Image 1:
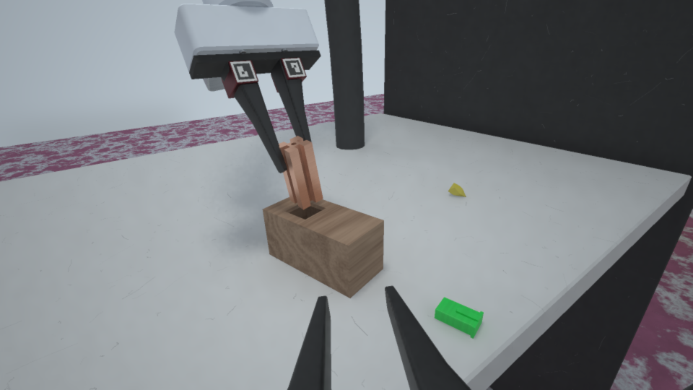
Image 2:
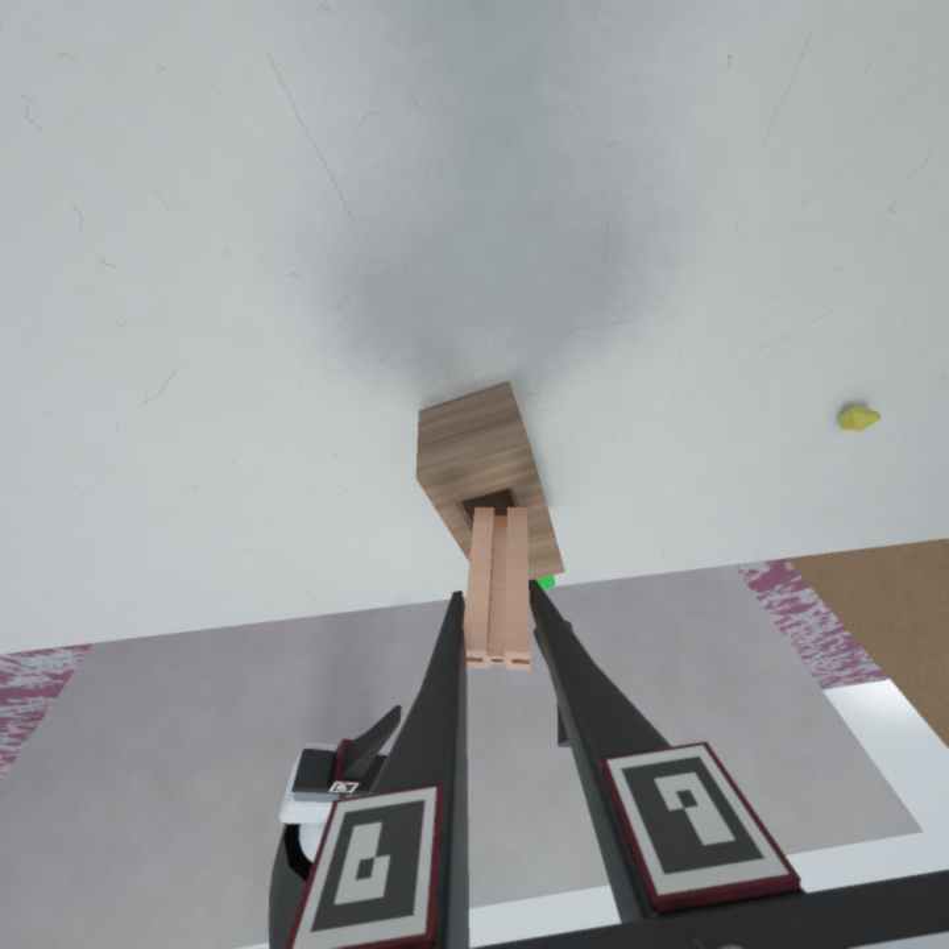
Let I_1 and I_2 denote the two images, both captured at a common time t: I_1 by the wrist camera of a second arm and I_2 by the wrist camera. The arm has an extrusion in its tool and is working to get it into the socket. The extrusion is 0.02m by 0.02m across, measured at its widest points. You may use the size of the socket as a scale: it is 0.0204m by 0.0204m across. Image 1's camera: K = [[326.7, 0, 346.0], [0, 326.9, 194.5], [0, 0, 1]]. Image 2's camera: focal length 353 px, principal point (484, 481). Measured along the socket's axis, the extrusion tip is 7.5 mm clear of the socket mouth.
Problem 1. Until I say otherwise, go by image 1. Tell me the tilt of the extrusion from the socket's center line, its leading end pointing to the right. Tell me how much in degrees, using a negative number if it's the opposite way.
7
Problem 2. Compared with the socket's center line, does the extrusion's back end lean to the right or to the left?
Left
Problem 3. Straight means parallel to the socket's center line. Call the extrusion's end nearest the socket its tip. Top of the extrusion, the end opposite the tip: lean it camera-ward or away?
Away
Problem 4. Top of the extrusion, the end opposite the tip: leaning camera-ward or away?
Camera-ward
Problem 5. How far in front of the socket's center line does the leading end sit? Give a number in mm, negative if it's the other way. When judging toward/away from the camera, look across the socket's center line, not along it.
-3.7
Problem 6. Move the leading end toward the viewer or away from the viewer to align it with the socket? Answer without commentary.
Toward
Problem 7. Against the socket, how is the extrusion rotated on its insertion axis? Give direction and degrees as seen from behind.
Clockwise 12°
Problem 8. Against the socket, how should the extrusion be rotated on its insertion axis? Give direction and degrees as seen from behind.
Anticlockwise 12°
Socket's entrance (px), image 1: (305, 209)
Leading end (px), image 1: (306, 199)
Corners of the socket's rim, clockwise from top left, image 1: (288, 211), (305, 202), (322, 208), (305, 217)
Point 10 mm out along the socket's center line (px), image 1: (304, 198)
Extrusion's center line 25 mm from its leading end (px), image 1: (300, 174)
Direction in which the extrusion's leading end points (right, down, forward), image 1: [0.12, 0.82, 0.56]
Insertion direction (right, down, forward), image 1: [0.03, 0.91, 0.41]
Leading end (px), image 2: (502, 522)
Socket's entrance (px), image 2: (491, 513)
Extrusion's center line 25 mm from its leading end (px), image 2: (500, 580)
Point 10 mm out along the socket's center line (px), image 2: (494, 531)
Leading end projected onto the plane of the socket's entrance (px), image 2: (499, 508)
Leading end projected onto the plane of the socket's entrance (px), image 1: (307, 207)
